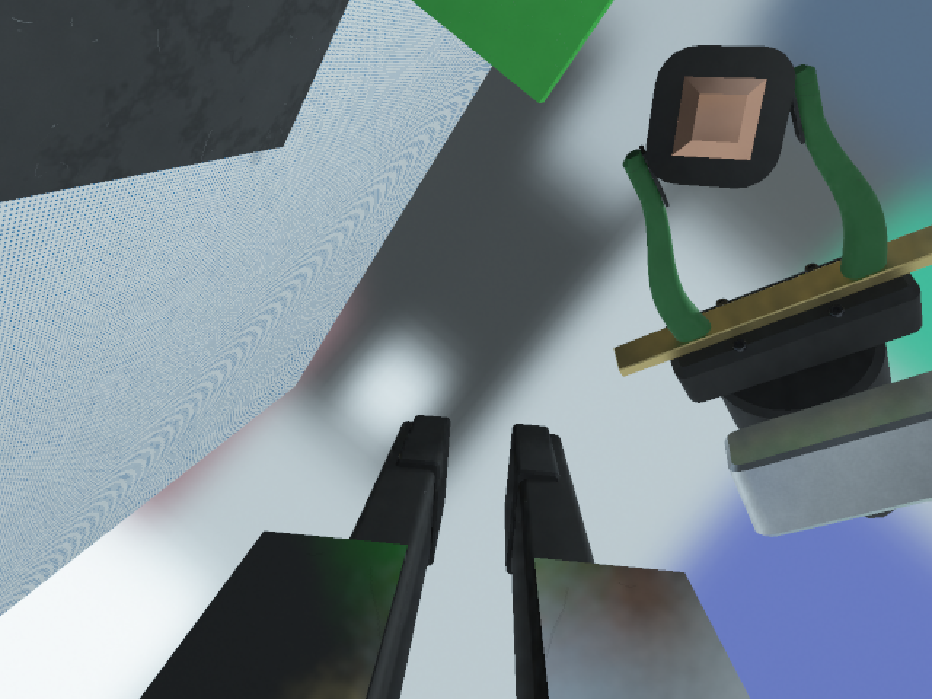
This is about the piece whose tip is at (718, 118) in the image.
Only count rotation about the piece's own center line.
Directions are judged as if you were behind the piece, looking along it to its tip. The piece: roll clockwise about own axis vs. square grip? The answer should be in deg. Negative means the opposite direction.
-31.1

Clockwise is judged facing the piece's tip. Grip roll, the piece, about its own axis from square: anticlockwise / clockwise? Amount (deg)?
Clockwise, 31.1 deg
